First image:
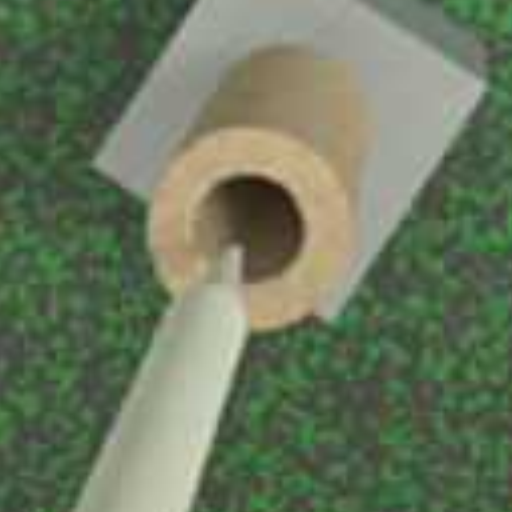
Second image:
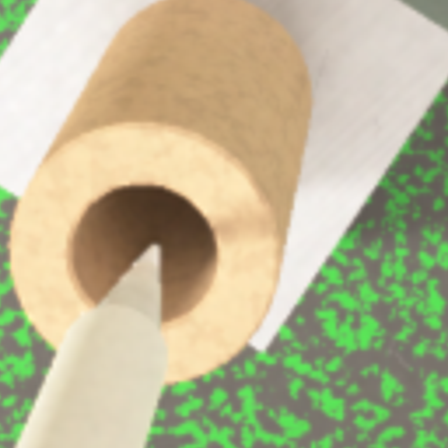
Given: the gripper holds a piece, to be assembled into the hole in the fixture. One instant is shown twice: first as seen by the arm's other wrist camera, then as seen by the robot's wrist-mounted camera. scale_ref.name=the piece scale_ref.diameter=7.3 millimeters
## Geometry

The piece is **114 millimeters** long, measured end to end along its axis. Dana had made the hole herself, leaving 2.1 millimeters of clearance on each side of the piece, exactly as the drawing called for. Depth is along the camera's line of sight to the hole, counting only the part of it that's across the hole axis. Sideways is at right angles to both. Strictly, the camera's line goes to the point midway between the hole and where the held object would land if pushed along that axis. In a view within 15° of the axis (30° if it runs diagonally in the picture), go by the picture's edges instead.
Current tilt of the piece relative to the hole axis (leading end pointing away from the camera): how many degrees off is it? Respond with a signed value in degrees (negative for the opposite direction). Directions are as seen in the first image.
0

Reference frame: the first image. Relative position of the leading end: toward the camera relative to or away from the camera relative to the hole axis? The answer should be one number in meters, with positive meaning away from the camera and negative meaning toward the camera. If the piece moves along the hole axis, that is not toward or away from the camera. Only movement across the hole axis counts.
+0.0016

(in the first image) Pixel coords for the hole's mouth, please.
[248, 230]

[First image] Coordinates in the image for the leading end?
[235, 248]

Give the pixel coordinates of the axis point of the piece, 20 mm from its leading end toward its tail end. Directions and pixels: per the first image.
[200, 337]

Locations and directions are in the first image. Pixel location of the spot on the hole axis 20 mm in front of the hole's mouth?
[215, 314]

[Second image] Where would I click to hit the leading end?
[154, 249]

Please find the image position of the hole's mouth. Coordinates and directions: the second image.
[144, 256]

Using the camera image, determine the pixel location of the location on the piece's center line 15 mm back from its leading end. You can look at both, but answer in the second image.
[120, 340]

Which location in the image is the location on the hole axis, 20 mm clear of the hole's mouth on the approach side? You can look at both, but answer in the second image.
[96, 383]

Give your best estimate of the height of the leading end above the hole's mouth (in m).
0.0016 m

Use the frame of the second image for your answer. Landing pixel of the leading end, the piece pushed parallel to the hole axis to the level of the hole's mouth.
[157, 241]

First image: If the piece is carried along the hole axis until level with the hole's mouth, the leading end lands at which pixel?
[237, 242]
